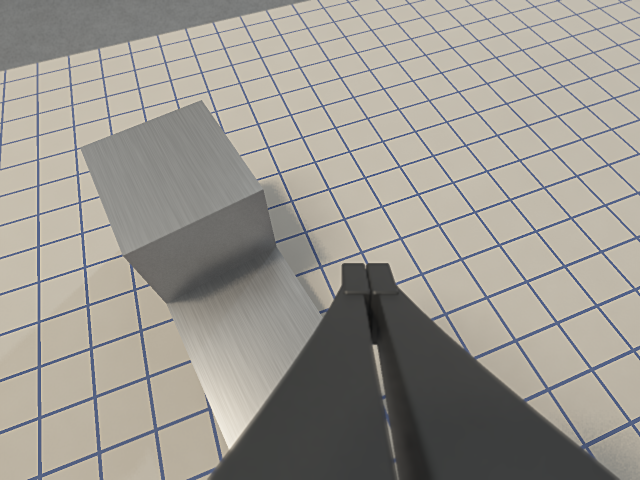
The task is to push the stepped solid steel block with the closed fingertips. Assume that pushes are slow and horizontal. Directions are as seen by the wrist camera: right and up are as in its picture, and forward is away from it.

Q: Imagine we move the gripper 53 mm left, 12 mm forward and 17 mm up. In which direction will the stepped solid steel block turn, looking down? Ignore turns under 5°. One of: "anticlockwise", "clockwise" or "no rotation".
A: no rotation
